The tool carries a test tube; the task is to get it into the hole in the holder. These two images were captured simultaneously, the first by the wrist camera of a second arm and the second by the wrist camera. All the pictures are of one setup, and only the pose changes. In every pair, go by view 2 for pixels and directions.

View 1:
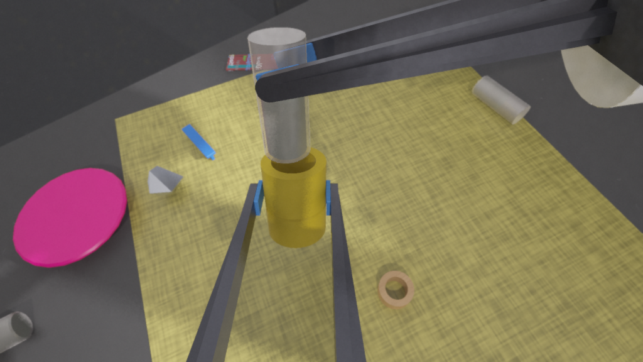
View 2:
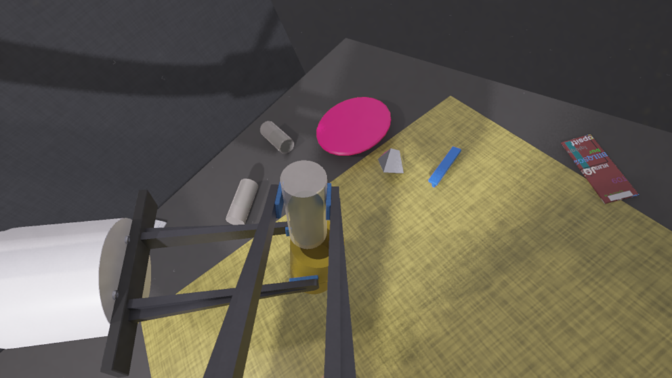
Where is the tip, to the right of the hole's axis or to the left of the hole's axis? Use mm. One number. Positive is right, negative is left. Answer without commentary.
-6.2
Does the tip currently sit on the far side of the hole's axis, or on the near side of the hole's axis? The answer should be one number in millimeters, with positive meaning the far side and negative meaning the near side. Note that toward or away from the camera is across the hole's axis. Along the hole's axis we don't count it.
+0.7
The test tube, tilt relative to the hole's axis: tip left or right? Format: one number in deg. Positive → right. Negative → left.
+5
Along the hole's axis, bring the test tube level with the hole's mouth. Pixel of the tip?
(307,240)
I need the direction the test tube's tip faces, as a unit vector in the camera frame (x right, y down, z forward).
[-0.02, 0.59, 0.81]

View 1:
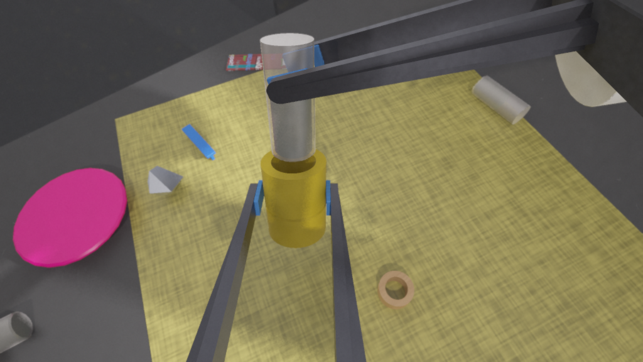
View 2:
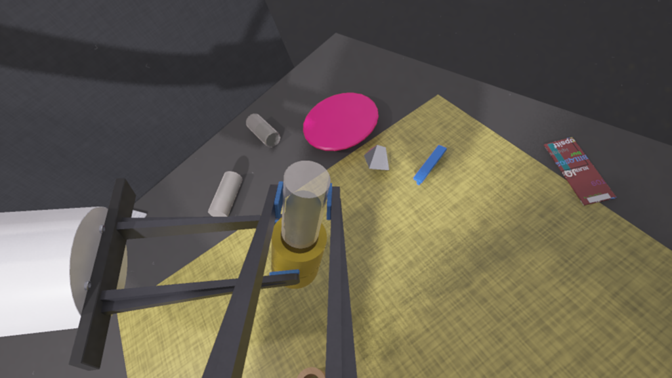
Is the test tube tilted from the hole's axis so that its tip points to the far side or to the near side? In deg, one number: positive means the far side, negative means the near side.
0
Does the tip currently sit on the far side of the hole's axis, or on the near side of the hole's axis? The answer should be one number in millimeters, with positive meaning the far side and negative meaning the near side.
-0.4
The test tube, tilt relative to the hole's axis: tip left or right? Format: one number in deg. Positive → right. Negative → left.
0
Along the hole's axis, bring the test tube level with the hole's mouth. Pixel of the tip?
(299,236)
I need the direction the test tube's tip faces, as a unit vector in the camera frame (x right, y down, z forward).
[-0.15, 0.57, 0.81]
